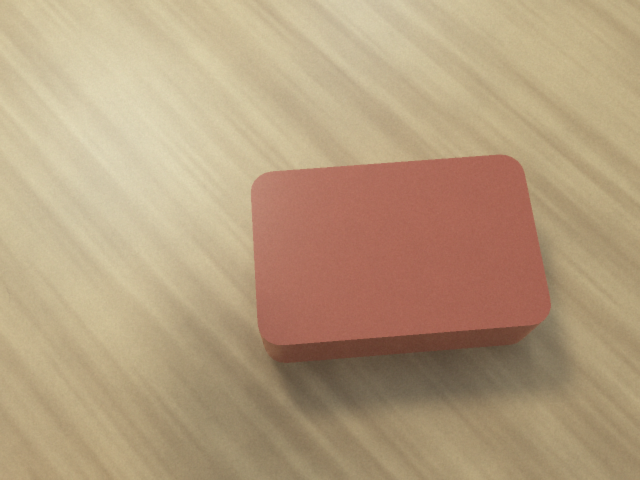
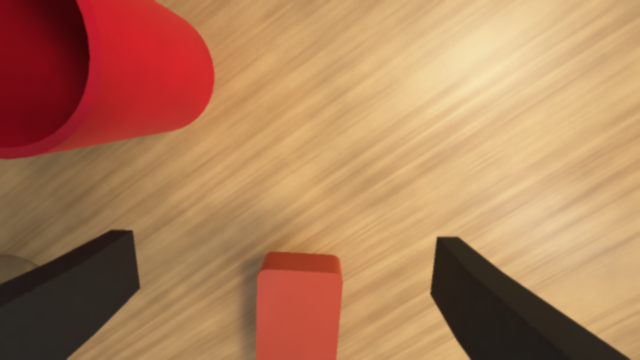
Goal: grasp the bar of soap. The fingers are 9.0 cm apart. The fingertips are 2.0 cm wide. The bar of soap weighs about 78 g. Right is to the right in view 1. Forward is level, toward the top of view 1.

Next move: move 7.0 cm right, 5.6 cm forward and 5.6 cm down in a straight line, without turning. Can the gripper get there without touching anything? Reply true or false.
true
